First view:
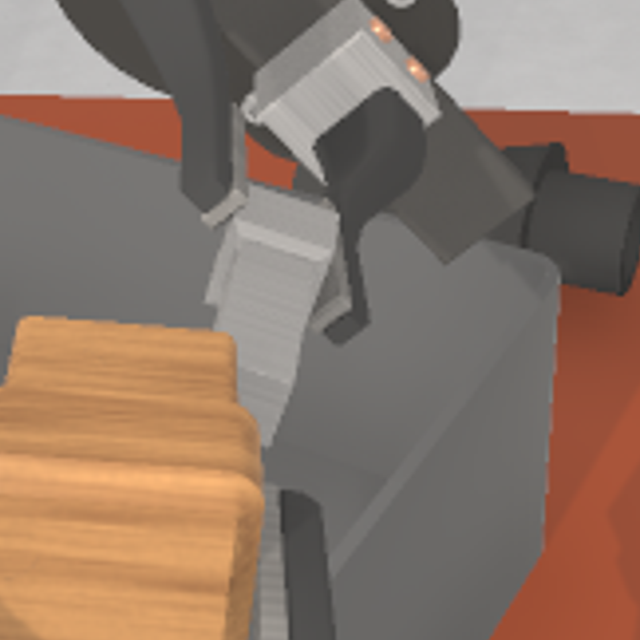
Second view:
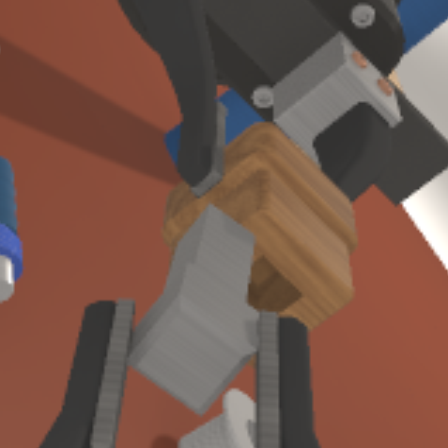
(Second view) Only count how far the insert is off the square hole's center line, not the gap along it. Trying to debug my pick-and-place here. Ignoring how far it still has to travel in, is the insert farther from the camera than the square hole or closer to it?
Closer

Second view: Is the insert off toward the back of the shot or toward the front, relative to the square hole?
Toward the front

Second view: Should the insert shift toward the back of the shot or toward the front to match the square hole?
Toward the back

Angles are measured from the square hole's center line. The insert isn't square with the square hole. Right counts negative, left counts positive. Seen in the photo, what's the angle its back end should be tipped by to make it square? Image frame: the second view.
-4°

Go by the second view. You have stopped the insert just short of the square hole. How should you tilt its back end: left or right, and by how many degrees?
Right, 4°

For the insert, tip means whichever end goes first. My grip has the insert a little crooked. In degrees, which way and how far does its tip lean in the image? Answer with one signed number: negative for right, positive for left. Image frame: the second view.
-4°

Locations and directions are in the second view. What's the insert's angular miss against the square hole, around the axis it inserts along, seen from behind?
11 degrees counterclockwise

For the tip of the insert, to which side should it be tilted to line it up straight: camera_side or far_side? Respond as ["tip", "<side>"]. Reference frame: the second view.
["tip", "camera_side"]

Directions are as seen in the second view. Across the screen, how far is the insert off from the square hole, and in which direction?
5.7 mm to the left

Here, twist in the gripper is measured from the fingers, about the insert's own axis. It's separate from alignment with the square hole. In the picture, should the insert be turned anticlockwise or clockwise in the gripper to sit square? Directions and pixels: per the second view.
anticlockwise

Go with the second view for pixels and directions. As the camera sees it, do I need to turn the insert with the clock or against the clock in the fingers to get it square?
against
